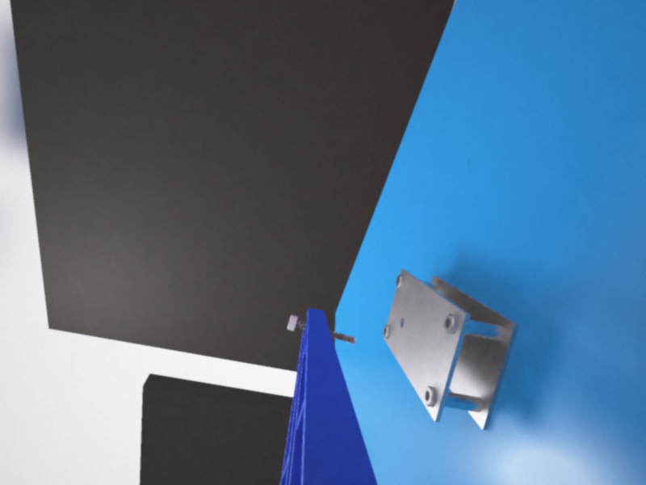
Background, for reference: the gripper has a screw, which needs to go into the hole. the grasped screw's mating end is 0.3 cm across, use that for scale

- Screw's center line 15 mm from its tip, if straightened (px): (317, 333)
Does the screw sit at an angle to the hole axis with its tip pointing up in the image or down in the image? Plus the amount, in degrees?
5° down
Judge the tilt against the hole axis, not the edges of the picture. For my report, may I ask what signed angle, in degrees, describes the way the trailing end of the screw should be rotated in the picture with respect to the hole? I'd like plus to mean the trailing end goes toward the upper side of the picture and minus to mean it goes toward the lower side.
-5°
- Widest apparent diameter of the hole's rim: 10 px
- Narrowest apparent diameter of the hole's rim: 4 px
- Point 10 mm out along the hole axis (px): (381, 318)
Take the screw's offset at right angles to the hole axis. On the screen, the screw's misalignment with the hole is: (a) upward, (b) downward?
(b) downward
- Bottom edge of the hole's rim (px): (401, 327)
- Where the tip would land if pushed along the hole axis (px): (414, 352)
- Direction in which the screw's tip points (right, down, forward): [0.96, 0.28, 0.00]
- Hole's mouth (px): (402, 322)
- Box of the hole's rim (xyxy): [400, 317, 404, 327]
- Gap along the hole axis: 24.8 mm
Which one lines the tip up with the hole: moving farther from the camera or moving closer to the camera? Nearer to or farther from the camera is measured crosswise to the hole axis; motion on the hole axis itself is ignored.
Farther
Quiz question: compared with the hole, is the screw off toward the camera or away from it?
Toward it
